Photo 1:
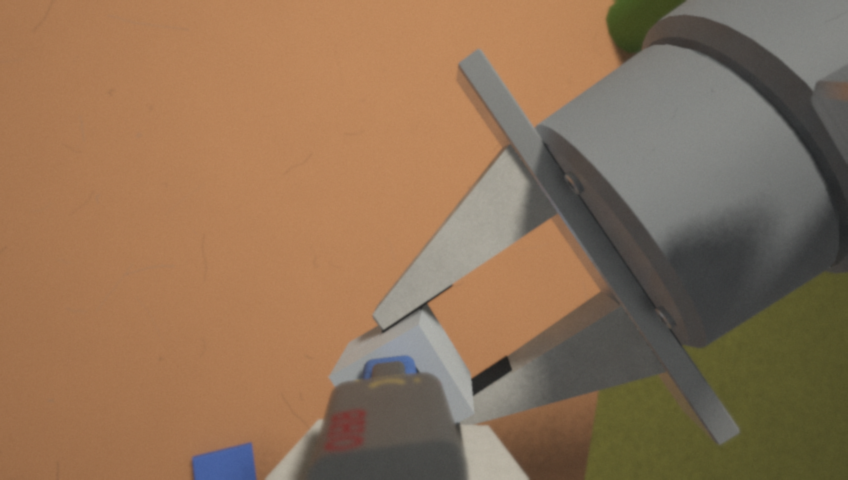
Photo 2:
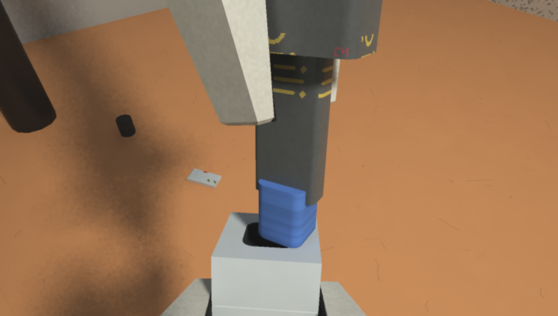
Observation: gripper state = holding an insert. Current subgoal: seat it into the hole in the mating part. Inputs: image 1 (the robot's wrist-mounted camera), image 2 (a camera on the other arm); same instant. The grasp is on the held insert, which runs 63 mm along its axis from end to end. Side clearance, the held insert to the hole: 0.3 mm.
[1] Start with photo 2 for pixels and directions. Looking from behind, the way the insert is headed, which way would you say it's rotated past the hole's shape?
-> Clockwise.
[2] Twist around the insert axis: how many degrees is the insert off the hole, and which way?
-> 26°, clockwise
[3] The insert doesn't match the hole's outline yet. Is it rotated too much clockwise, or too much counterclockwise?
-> It's rotated too much clockwise.
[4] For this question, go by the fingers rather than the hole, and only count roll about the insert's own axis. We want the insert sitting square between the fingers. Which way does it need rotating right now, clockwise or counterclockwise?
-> It needs rotating clockwise, by 8°.
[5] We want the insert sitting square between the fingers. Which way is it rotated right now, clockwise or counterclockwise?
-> Right now it's rotated counterclockwise, by 8°.
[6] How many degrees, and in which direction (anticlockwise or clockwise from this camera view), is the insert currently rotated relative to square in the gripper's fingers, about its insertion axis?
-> 8°, anticlockwise
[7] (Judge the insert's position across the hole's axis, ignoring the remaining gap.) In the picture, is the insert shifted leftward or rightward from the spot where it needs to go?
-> It's shifted rightward.
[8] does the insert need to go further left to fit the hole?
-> yes
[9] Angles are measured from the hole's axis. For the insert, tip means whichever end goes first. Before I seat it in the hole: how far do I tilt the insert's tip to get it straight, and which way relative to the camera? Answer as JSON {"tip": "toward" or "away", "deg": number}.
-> {"tip": "toward", "deg": 8}
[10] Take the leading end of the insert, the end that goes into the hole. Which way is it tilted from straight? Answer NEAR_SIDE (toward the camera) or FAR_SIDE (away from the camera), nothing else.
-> FAR_SIDE
